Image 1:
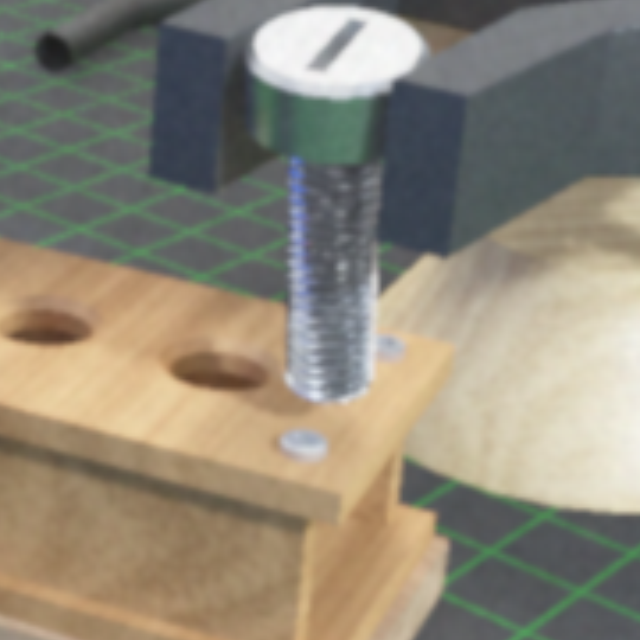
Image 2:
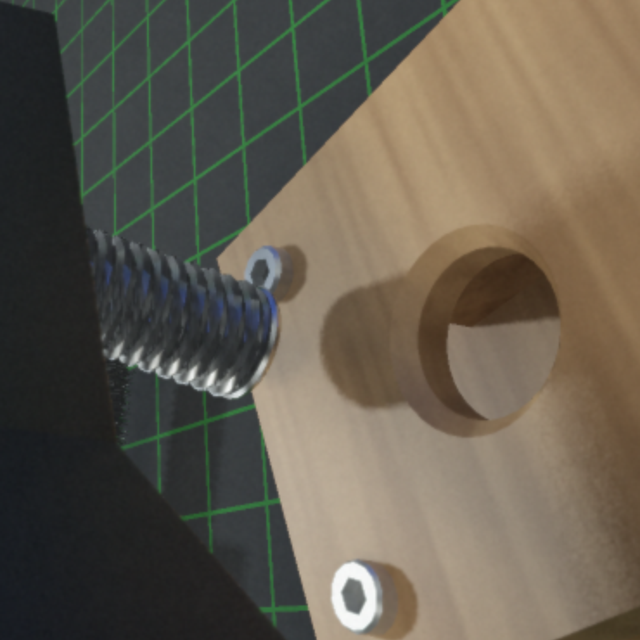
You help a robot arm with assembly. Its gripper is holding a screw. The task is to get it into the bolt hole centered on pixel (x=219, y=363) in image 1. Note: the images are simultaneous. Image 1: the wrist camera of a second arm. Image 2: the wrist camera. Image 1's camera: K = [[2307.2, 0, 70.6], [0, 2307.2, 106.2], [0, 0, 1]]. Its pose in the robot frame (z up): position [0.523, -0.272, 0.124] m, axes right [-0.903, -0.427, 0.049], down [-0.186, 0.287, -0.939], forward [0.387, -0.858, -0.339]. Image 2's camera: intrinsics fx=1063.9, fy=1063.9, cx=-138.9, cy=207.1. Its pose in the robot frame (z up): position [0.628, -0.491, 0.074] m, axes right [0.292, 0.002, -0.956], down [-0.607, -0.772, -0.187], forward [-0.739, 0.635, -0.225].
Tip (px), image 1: x=329, y=379
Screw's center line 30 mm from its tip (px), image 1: x=336, y=86
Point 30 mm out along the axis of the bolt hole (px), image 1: x=243, y=64
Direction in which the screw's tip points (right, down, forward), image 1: [0.03, 0.88, 0.48]
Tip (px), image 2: x=248, y=344
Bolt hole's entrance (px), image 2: x=467, y=329
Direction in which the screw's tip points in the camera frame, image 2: [0.94, 0.33, 0.11]
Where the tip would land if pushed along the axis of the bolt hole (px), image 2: x=301, y=353
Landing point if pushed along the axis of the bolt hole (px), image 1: x=325, y=420
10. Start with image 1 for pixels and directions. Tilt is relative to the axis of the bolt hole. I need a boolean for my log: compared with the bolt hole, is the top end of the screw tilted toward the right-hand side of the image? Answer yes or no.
no
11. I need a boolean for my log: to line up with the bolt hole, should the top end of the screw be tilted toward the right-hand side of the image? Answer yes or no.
yes
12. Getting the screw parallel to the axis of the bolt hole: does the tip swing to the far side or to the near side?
Near side
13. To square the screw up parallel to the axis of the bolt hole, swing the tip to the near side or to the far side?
Near side
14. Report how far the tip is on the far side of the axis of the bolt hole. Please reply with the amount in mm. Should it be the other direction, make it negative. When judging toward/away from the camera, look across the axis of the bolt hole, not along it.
-9.5
